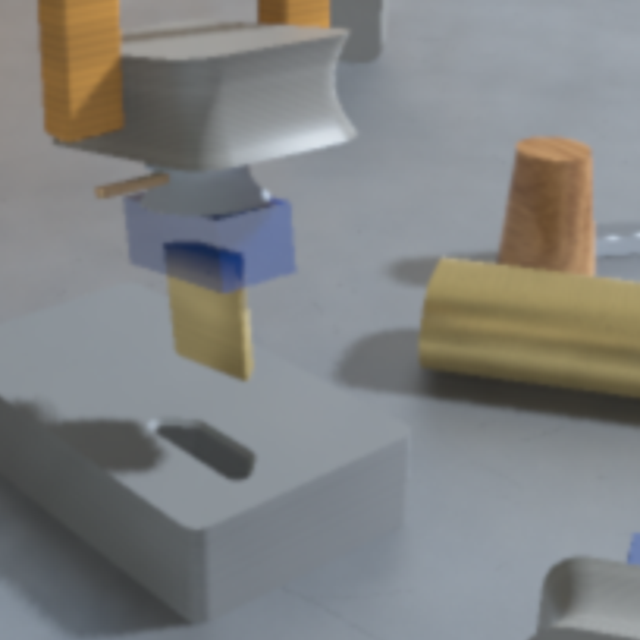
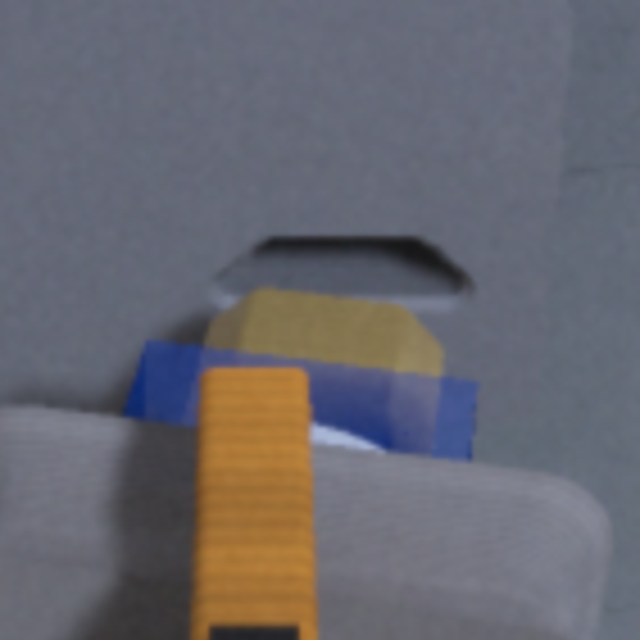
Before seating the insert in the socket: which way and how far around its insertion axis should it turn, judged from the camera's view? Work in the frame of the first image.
counterclockwise 3°

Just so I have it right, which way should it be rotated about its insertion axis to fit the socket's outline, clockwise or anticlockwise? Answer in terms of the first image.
Anticlockwise

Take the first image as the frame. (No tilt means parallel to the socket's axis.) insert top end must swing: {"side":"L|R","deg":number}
{"side":"R","deg":4}

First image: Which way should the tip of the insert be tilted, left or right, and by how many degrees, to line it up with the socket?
Left, 4 degrees

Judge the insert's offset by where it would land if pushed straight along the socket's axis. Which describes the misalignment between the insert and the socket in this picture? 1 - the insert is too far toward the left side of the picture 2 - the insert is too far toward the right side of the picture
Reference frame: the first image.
2

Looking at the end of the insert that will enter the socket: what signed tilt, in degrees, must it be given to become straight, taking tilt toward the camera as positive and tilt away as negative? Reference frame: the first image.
-7°

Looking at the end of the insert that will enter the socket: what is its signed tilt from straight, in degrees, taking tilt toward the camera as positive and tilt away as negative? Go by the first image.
7°

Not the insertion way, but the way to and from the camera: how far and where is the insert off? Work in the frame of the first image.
4.1 mm too far from the camera
